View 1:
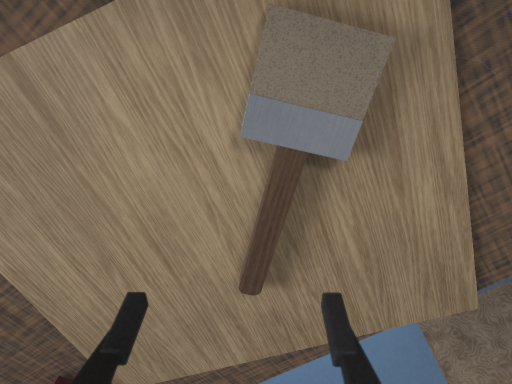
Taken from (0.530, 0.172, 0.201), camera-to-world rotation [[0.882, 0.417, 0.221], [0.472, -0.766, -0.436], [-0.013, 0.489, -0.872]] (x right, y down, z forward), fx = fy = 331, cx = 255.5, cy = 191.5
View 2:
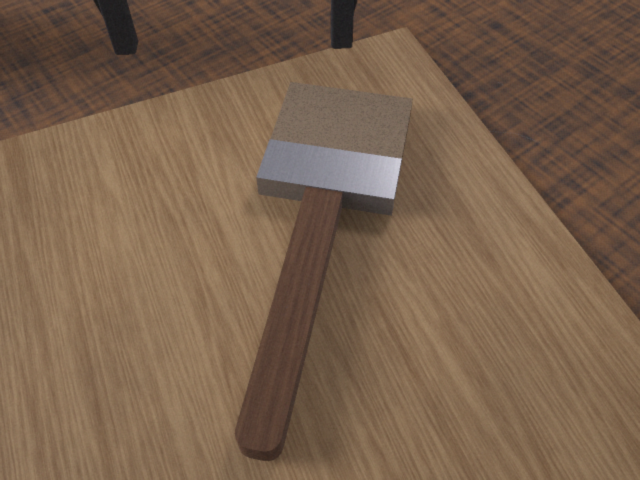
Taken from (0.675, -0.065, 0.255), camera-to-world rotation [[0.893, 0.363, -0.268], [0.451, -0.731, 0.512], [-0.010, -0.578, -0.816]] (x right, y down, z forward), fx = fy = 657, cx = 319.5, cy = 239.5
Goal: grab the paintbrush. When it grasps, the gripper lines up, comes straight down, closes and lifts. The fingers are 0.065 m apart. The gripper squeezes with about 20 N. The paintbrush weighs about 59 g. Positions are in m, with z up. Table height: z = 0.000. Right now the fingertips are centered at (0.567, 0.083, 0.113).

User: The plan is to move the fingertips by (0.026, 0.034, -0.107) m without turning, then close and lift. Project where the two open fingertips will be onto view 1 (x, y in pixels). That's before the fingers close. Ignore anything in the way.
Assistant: (256, 148) and (359, 147)

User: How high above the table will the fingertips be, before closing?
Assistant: 0.006 m

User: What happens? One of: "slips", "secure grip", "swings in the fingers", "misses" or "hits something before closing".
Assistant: secure grip

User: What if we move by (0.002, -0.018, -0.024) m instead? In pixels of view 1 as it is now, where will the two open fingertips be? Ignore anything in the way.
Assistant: (154, 284) and (295, 285)

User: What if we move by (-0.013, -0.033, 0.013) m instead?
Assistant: (74, 368) and (247, 369)

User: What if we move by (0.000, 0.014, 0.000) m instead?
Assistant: (160, 274) and (342, 275)

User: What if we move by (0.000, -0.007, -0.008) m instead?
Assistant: (148, 292) and (308, 293)
